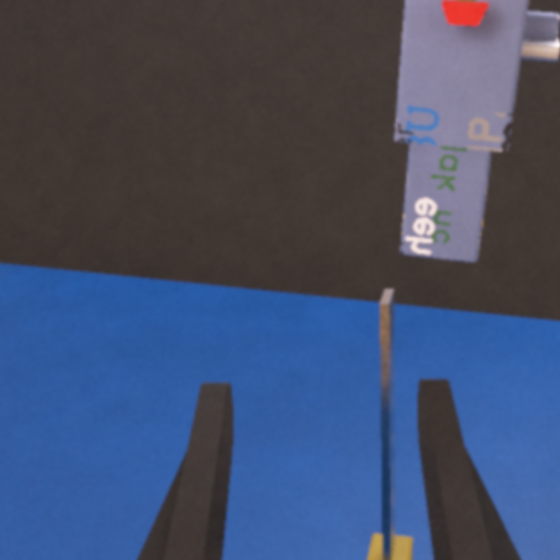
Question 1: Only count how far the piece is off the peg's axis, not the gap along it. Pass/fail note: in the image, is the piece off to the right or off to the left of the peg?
Off to the right
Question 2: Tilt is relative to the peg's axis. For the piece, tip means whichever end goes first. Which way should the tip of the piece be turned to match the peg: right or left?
Right
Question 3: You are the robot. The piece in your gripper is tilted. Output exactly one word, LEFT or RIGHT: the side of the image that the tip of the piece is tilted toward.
LEFT
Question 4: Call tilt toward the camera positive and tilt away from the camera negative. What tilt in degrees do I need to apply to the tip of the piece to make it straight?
+7°
